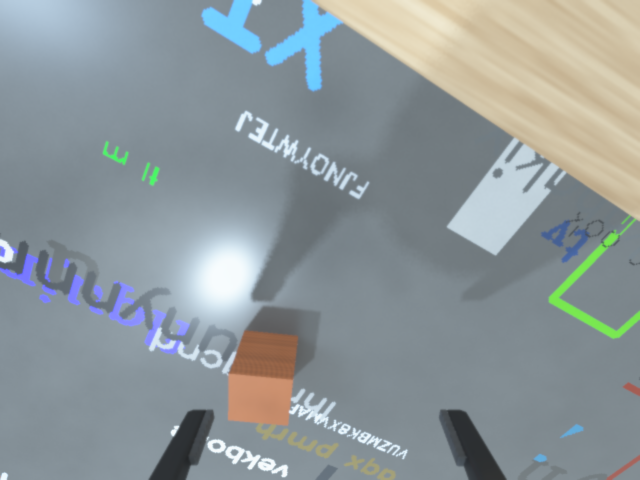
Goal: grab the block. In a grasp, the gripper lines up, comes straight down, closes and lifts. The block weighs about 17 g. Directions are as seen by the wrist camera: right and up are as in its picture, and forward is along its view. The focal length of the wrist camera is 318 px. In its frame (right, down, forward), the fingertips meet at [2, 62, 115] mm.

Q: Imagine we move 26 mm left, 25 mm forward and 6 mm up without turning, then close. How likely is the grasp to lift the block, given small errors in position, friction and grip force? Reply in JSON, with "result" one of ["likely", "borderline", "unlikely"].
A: {"result": "likely"}

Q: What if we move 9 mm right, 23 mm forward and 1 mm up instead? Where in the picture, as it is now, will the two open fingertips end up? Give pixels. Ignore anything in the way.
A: [253, 382] and [440, 382]
